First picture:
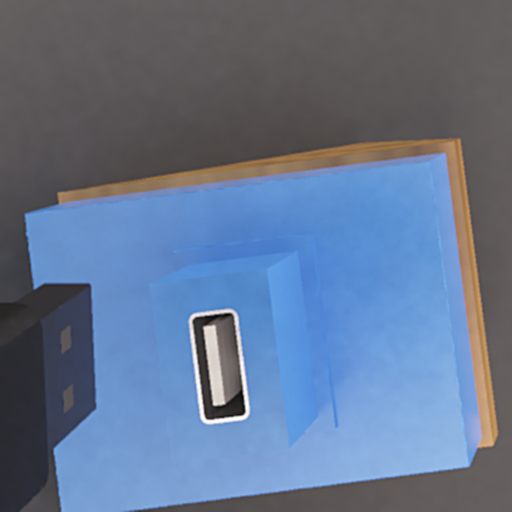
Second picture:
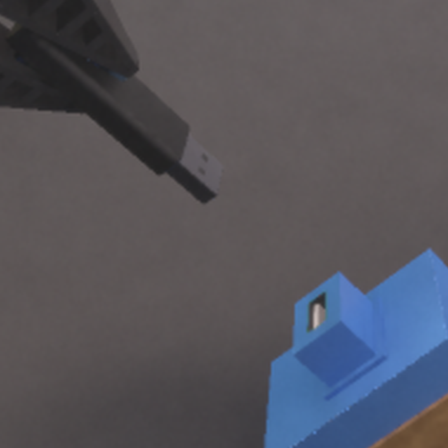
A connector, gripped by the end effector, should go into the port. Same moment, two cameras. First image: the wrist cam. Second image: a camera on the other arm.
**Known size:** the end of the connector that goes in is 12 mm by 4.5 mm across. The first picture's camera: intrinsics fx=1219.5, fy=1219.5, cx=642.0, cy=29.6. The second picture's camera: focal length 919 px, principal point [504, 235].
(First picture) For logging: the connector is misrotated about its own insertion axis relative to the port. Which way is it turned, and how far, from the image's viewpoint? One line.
clockwise 7.4 degrees
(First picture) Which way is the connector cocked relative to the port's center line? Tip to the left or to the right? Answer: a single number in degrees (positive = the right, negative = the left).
-1.3
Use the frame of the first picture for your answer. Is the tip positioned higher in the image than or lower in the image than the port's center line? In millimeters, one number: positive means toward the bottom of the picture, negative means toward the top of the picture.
-11
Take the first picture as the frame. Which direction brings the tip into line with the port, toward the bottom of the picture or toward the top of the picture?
Down
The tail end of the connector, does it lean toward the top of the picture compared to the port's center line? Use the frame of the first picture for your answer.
No
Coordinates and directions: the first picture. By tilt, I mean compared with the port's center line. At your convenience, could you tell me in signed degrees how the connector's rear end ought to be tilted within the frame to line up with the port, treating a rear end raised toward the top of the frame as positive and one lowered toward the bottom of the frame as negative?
+6.0°
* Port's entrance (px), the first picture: [219, 366]
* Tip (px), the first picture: [70, 346]
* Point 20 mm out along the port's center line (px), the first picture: [152, 416]
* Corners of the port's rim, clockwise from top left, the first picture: [191, 316], [234, 311], [247, 415], [204, 421]
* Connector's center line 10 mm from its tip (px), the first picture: [16, 388]
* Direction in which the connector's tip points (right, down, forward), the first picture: [-0.02, -0.09, 1.00]
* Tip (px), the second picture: [213, 185]
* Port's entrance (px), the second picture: [316, 311]
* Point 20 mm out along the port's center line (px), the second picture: [258, 257]
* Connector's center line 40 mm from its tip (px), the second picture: [73, 60]
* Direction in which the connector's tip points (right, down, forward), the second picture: [0.54, 0.61, 0.58]
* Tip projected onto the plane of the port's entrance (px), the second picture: [318, 285]
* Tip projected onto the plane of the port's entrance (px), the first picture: [212, 272]
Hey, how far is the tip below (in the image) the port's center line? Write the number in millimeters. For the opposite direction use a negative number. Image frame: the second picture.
-5
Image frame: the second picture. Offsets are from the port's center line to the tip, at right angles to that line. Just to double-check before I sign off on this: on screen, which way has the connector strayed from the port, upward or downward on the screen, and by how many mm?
Upward, 5 mm
